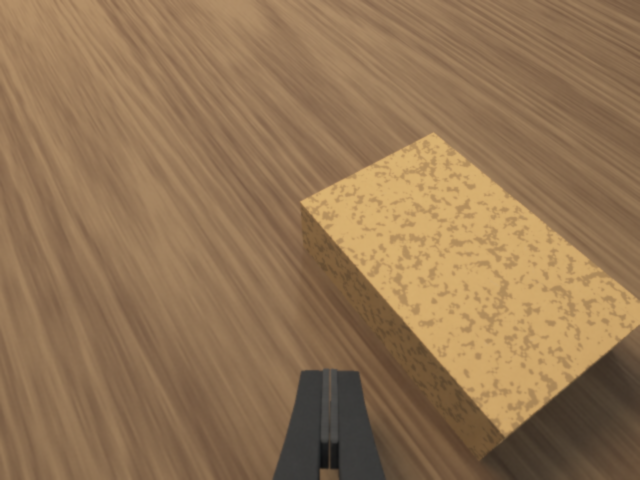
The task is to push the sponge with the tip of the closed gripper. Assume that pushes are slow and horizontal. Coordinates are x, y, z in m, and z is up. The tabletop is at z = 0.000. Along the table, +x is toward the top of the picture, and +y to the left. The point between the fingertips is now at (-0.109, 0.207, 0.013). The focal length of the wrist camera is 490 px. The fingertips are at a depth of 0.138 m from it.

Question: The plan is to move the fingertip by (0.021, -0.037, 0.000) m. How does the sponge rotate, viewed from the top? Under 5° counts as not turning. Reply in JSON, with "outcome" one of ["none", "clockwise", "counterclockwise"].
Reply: {"outcome": "counterclockwise"}

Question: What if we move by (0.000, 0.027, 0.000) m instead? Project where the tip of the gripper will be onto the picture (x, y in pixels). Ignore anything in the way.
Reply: (234, 380)

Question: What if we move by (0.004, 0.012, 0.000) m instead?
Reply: (286, 366)
